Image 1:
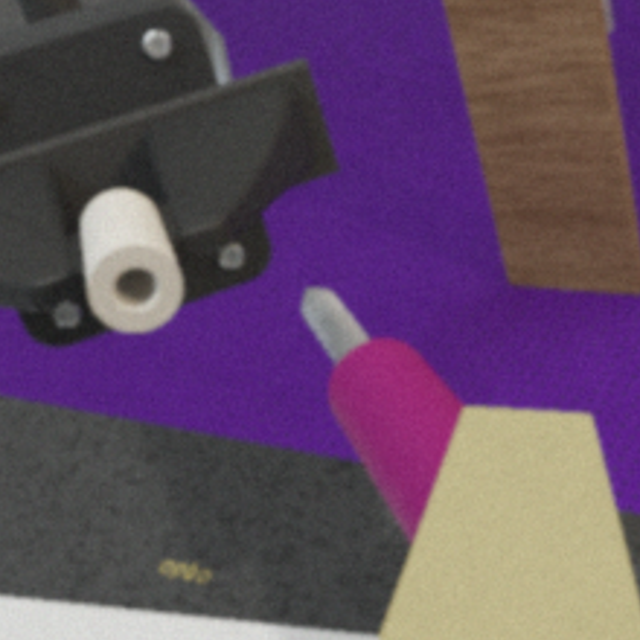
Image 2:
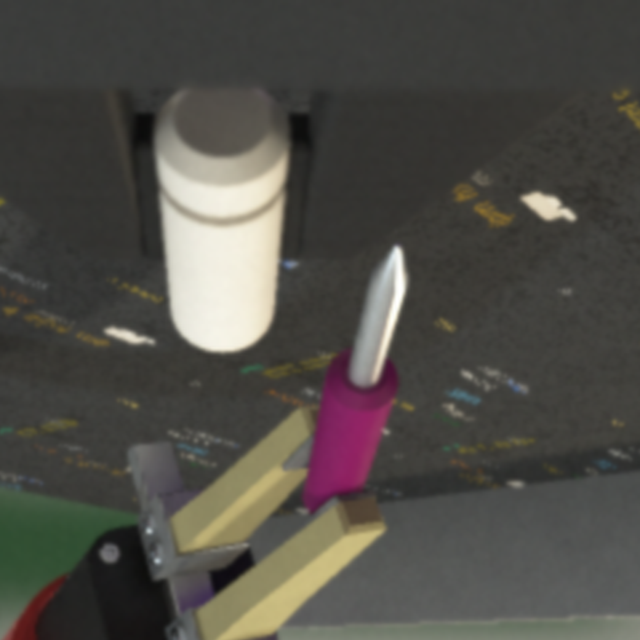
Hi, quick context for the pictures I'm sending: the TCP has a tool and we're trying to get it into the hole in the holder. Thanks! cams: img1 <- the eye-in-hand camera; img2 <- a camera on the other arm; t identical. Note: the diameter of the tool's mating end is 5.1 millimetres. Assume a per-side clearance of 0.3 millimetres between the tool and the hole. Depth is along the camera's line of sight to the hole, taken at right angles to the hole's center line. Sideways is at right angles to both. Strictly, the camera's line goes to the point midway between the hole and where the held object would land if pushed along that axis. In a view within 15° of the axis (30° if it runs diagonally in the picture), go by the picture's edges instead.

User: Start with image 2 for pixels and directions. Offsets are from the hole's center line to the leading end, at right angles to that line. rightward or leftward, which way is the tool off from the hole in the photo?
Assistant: rightward
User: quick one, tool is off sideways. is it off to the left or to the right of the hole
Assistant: to the right
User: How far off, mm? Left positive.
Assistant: -20.6 mm
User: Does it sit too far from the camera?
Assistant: Yes.
